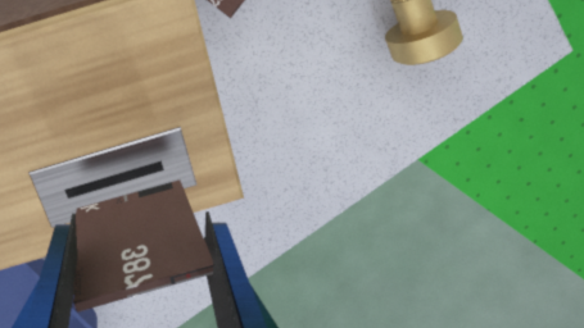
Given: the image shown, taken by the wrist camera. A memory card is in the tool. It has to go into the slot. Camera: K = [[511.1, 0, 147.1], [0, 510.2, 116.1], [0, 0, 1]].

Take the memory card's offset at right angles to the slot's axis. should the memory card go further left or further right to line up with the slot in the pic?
further left
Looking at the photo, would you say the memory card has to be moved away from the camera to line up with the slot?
Yes
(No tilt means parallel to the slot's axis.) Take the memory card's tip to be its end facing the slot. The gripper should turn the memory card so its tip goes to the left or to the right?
So the tip goes to the right.
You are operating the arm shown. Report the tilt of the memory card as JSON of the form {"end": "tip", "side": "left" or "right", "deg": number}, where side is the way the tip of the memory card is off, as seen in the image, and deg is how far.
{"end": "tip", "side": "left", "deg": 2}
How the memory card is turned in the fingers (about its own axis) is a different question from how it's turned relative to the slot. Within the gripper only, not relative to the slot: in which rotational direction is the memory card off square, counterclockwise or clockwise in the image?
Counterclockwise
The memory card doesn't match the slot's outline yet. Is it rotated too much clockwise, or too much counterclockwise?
It's rotated too much clockwise.
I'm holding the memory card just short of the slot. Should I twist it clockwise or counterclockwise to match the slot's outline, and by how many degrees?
Counterclockwise, 2 degrees.
